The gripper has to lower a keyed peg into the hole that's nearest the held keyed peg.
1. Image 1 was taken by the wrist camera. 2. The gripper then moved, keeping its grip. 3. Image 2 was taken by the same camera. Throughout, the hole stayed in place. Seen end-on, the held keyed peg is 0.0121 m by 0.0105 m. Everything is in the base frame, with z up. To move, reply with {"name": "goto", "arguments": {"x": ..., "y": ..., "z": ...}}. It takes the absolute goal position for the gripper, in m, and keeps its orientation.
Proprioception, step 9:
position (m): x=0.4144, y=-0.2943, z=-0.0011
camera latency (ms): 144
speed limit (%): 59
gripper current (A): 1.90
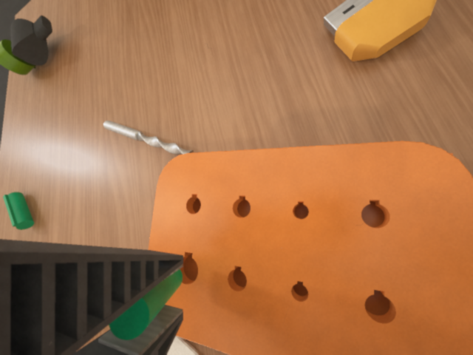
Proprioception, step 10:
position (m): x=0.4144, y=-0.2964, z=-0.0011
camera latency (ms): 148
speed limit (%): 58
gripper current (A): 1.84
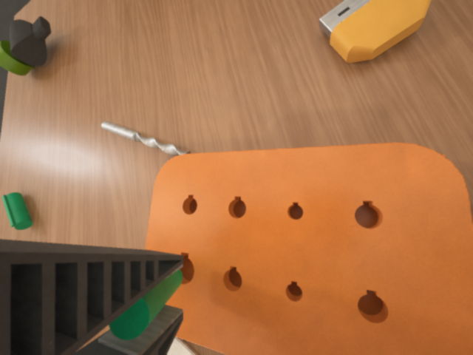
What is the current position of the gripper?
x=0.4144, y=-0.2964, z=-0.0011

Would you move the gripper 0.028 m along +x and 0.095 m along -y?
{"name": "goto", "arguments": {"x": 0.4424, "y": -0.3914, "z": -0.0011}}

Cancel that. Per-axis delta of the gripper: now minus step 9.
x=0.0000, y=-0.0021, z=0.0000
